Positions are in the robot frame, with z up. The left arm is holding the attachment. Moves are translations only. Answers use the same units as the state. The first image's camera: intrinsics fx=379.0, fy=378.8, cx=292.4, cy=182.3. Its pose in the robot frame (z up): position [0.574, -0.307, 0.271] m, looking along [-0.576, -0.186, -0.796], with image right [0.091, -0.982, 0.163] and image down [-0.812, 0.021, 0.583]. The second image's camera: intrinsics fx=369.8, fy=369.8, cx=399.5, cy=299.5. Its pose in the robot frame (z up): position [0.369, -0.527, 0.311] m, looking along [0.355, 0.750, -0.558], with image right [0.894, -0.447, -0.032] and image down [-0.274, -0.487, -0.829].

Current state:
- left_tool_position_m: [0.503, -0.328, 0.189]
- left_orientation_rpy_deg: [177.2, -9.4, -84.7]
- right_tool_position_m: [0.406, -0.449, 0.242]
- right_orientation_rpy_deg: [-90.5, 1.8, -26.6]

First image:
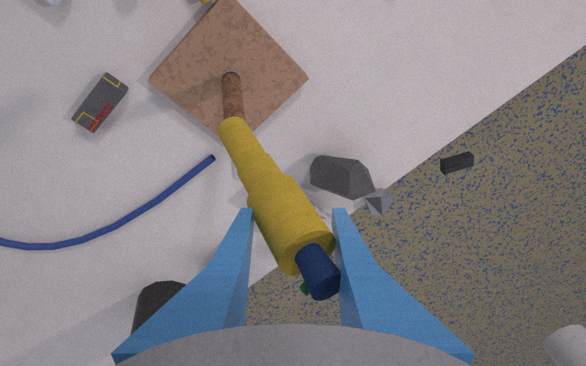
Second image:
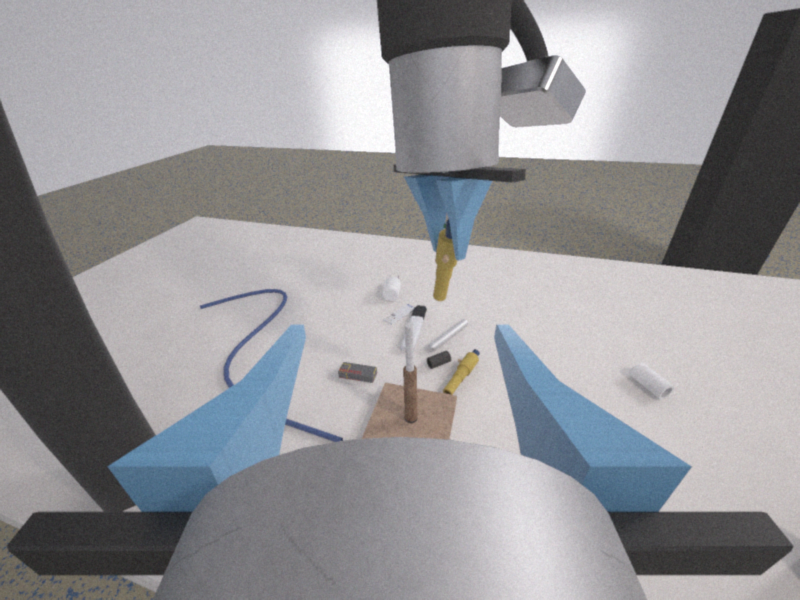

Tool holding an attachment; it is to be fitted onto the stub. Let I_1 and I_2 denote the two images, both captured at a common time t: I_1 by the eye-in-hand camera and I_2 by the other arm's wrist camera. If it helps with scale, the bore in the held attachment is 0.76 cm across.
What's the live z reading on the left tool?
0.189
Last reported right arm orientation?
[-90.5, 1.8, -26.6]
